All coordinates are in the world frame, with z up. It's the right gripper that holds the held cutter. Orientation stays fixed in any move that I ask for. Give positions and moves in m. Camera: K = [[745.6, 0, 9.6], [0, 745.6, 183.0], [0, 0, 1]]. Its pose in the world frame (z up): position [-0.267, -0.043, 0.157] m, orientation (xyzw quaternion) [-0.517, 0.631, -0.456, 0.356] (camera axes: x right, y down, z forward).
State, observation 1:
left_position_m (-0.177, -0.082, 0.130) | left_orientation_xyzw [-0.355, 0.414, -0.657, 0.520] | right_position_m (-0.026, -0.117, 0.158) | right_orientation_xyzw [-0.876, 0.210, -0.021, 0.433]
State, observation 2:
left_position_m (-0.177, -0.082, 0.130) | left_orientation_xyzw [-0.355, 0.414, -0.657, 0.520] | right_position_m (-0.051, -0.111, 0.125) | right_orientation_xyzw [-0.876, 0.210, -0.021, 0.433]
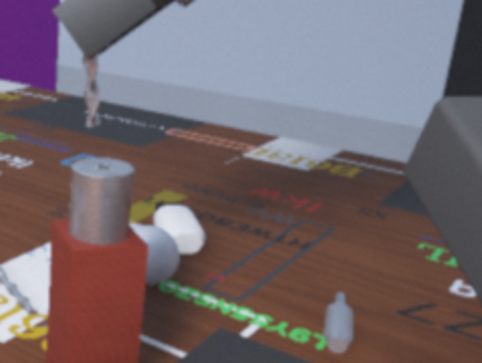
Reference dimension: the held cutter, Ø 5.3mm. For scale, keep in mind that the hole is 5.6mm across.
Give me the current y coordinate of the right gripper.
-0.111

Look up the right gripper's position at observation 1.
(-0.026, -0.117, 0.158)
